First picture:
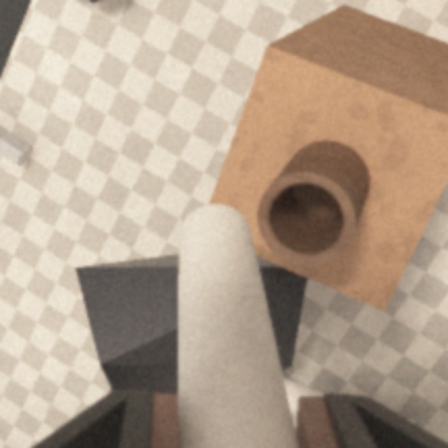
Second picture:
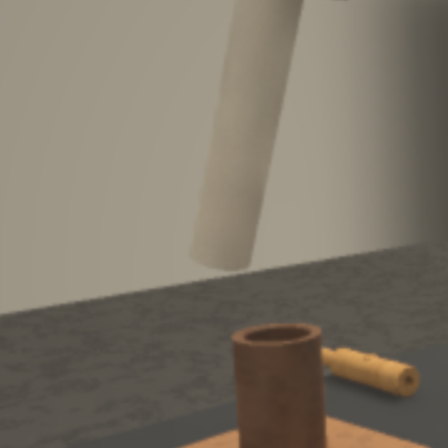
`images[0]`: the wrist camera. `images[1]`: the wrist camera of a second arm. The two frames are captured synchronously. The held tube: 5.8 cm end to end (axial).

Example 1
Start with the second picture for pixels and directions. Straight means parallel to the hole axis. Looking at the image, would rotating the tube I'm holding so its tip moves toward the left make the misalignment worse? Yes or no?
Yes

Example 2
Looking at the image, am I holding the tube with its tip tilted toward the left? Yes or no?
Yes

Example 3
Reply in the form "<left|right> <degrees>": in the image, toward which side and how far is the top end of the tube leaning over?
right 13

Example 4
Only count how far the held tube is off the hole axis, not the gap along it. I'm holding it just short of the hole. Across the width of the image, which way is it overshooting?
To the left.

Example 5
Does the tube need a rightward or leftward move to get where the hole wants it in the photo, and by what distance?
Rightward, 8.5 mm

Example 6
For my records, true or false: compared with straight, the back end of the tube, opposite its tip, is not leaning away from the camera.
True

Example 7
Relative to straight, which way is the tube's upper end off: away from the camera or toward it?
Its upper end is off toward the camera.

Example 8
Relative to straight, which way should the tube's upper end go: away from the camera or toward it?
Its upper end should go away from the camera.

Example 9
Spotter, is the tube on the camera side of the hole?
No
